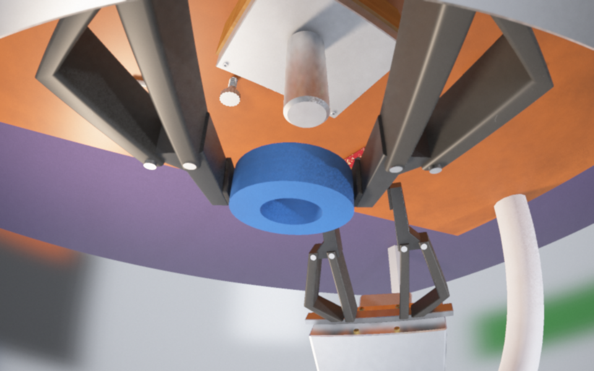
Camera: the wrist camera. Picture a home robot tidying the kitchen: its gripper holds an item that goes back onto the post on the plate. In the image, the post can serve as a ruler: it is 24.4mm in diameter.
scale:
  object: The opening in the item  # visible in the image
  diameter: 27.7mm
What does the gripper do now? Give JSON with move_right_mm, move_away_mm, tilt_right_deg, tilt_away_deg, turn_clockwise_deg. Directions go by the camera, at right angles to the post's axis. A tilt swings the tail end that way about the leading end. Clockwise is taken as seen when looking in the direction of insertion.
{"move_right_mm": 6.6, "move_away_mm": -4.0, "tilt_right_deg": 2, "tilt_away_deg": 0, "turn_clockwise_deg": 0}
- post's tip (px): (306, 115)
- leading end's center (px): (293, 177)
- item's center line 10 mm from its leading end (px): (292, 196)
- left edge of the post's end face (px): (287, 115)
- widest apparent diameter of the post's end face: 39 px
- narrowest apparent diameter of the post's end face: 26 px
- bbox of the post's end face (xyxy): [287, 101, 326, 127]
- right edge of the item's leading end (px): (351, 179)
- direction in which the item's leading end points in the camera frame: [0.04, -0.87, 0.49]
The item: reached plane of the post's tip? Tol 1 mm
no
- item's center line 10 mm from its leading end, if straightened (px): (293, 196)
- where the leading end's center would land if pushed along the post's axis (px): (294, 120)
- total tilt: 2.1°
